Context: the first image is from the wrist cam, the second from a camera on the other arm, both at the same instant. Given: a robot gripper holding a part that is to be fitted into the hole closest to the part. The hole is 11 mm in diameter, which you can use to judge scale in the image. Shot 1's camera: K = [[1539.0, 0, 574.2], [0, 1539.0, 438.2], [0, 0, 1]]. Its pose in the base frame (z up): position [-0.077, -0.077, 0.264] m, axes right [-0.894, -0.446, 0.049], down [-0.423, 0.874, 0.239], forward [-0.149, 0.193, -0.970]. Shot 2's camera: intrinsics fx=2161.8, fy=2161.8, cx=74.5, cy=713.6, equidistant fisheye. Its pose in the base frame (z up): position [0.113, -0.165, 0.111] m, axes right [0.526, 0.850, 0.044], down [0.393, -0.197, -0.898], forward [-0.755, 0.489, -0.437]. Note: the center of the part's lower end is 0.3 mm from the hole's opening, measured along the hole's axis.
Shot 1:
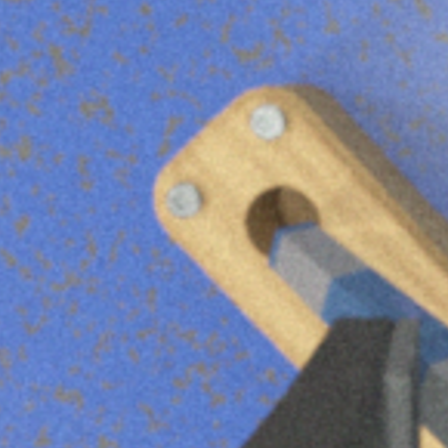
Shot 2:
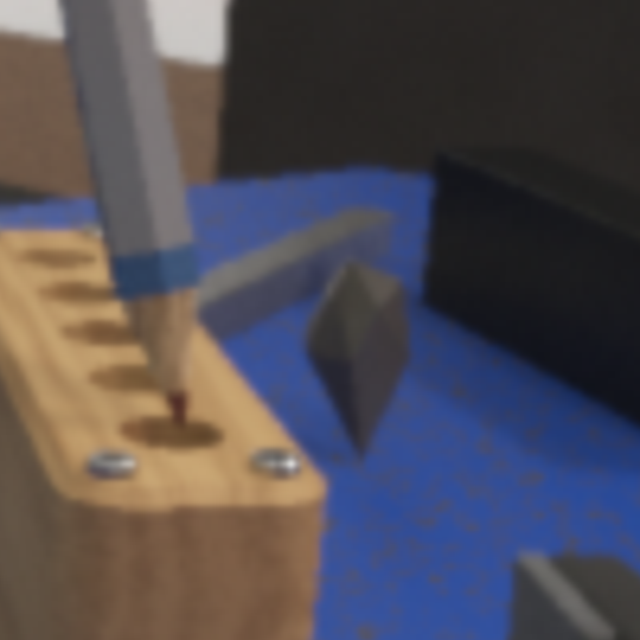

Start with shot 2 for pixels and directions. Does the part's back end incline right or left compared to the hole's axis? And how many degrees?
14 deg left
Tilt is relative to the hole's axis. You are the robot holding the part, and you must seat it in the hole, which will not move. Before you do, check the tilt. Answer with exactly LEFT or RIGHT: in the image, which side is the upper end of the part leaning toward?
LEFT
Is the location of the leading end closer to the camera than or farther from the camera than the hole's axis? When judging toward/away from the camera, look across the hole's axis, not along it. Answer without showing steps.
Farther
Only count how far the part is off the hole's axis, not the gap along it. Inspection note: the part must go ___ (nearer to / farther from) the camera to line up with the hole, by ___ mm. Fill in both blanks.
Nearer to, 2.0 mm
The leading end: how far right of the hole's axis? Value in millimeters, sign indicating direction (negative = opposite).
0.9
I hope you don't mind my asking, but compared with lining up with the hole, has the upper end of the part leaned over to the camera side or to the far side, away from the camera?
Far side
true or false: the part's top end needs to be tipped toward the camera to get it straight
true
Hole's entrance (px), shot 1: (283, 224)
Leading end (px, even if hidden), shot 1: (284, 239)
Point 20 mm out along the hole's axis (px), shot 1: (262, 239)
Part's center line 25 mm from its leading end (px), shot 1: (317, 269)
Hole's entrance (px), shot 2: (172, 432)
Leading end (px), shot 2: (181, 424)
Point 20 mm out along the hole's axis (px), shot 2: (183, 243)
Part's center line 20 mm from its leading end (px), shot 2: (146, 234)
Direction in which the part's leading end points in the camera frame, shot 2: [0.18, 0.95, 0.24]
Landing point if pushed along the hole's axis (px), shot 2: (181, 427)
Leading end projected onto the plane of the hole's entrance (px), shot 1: (284, 239)
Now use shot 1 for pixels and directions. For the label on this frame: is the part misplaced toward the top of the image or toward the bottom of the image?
Bottom
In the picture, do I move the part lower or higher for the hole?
Move it higher in the picture.
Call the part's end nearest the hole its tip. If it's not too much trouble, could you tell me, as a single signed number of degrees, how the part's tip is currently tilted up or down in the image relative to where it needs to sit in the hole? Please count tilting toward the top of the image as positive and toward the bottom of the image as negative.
+3°
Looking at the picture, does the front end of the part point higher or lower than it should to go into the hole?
higher
